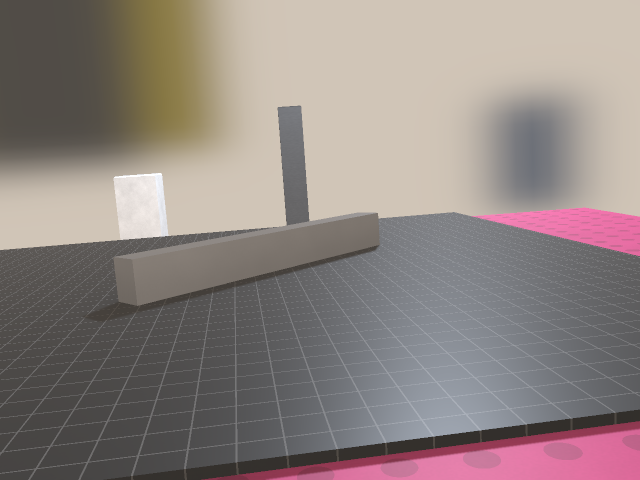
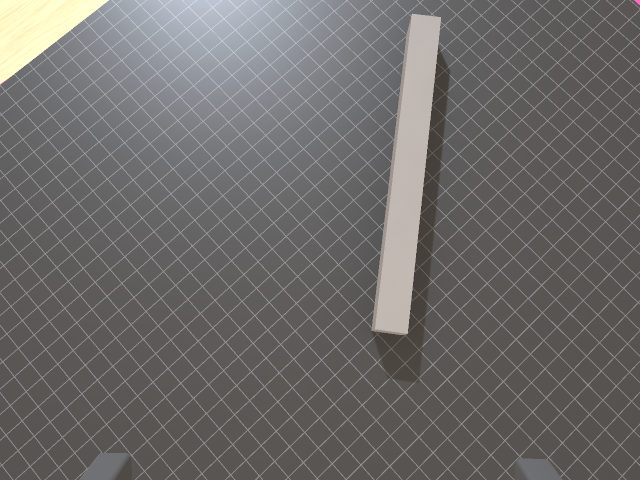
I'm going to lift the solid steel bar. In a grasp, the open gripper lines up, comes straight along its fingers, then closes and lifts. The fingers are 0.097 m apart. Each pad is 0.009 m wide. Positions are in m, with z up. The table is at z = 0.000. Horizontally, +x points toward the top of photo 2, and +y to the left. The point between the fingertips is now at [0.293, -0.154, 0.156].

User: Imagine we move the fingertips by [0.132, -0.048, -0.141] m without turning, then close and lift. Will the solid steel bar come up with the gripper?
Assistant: Yes.

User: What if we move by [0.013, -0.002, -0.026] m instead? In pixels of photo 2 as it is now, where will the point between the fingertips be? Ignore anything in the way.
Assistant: [329, 414]

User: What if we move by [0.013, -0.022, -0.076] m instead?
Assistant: [379, 401]

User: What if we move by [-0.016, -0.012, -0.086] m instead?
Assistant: [353, 473]

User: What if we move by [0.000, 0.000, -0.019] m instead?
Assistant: [322, 462]

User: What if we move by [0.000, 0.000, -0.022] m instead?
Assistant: [322, 460]
